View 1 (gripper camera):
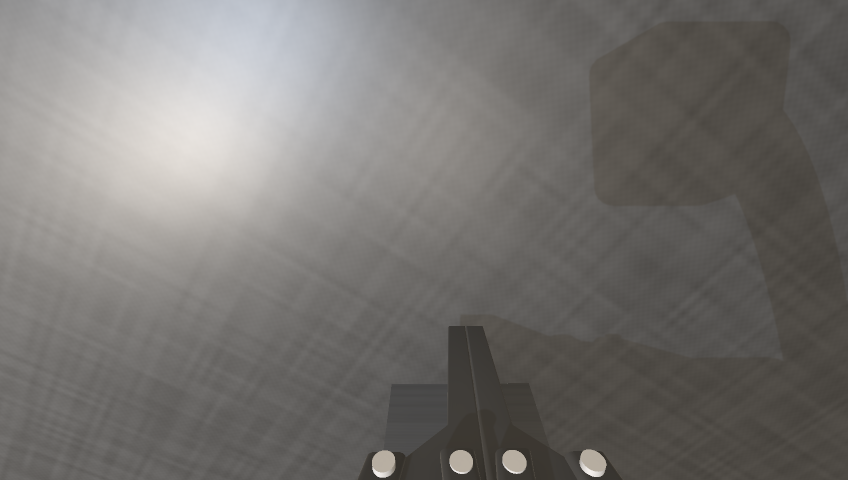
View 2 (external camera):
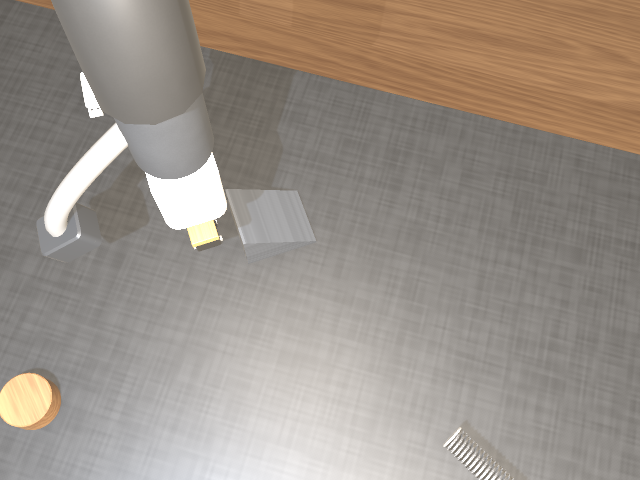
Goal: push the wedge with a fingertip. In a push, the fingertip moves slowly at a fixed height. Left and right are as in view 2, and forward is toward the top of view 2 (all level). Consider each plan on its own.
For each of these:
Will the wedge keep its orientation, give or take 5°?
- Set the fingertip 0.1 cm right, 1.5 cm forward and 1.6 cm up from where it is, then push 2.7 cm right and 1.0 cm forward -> No
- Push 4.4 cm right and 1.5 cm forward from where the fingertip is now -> Yes
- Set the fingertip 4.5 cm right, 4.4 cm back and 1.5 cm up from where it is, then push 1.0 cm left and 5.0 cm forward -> No
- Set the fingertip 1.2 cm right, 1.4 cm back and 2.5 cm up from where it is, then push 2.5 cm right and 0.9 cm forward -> No
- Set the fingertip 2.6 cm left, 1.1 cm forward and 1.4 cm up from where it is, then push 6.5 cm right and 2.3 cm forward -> No
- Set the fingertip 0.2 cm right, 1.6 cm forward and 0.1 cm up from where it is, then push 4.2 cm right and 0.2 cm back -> Yes
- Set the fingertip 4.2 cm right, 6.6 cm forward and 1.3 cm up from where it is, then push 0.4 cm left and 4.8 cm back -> No
